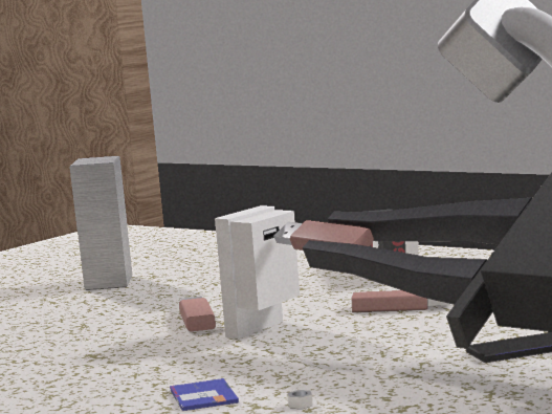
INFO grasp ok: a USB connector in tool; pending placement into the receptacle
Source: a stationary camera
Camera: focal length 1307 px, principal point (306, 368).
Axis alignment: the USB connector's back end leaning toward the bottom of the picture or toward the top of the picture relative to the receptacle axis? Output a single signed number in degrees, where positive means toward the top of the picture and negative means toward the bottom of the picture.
-3

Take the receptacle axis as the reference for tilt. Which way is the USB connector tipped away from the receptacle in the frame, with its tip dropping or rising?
rising

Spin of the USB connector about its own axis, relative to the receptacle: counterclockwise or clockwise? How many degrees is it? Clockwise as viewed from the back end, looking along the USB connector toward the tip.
25 degrees counterclockwise

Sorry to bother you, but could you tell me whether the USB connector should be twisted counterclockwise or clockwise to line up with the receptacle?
Clockwise

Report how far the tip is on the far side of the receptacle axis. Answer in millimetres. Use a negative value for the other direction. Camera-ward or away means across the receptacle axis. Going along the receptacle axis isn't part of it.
3

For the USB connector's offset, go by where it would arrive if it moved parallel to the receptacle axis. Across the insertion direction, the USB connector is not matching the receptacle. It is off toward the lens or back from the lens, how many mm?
Back from the lens, 3 mm.

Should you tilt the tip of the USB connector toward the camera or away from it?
toward

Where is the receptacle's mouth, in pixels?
(271, 233)

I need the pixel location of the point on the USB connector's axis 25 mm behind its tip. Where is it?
(320, 237)

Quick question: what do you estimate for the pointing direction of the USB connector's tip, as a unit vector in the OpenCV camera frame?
[-0.74, -0.17, 0.65]

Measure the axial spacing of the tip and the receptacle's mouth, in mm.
4

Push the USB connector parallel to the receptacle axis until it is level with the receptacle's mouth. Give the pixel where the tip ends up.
(275, 231)
